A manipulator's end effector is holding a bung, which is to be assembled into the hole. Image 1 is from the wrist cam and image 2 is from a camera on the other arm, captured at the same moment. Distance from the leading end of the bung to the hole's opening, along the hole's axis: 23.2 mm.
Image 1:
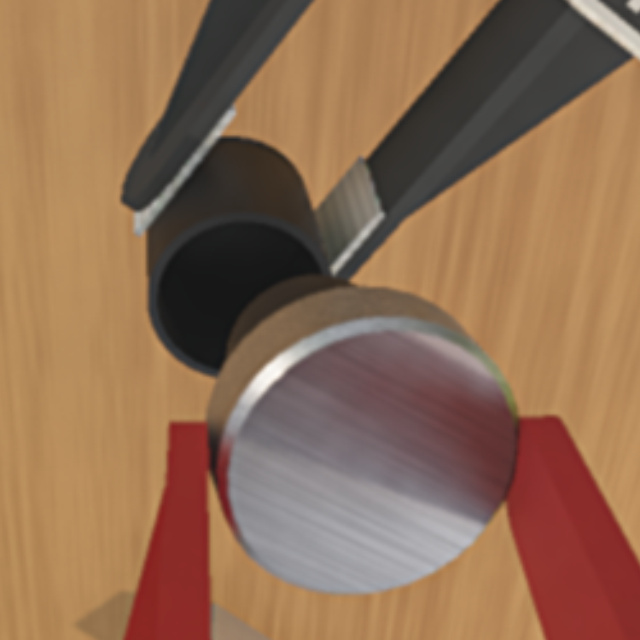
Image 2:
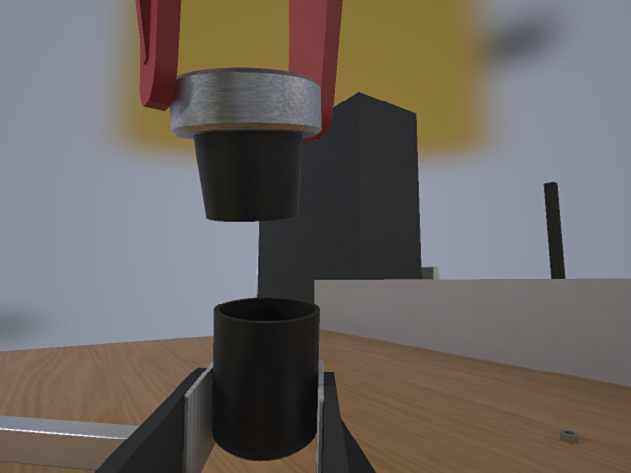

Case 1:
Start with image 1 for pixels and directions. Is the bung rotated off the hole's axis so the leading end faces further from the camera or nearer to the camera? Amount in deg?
further, 4 deg

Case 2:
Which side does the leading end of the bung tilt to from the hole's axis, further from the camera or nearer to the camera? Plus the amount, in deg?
further, 4 deg

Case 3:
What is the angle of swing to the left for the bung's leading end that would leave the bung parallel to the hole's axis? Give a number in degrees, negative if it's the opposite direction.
-8

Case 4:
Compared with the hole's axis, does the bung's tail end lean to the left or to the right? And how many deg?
right, 8 deg

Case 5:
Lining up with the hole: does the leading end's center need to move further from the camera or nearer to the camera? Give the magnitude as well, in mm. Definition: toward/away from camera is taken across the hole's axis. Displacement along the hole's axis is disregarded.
further, 2.9 mm

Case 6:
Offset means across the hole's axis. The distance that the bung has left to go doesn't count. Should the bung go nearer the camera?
No

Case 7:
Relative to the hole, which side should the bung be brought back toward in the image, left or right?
Left

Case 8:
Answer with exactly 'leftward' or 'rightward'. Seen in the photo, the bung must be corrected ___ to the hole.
leftward
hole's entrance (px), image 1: (241, 299)
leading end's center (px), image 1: (309, 354)
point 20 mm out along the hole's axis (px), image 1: (252, 372)
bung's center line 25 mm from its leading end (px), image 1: (366, 453)
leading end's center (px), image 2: (252, 215)
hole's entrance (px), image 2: (267, 308)
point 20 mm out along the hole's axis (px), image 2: (269, 228)
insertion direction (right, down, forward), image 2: [-0.02, 1.00, 0.04]
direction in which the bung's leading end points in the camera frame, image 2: [0.02, 0.98, 0.18]
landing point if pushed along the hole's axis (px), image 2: (251, 315)
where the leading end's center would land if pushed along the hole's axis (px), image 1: (289, 270)

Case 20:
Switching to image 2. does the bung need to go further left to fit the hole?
no
